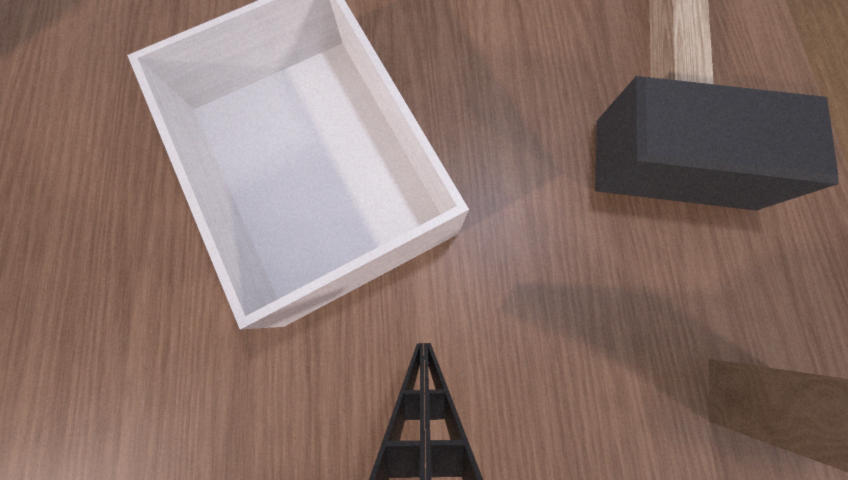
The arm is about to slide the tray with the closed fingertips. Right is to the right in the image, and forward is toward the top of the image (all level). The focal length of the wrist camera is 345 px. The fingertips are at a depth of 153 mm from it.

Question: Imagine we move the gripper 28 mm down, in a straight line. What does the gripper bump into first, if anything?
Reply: Nothing

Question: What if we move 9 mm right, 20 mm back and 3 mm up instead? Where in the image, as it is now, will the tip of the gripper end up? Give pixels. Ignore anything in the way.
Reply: (446, 403)

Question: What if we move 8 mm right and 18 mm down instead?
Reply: (439, 349)

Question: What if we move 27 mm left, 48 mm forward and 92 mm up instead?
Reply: (298, 158)

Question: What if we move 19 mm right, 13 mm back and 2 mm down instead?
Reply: (466, 382)

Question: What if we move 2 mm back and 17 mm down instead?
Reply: (424, 353)

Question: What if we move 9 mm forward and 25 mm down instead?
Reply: (423, 330)

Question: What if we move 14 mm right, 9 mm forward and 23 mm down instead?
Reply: (451, 330)
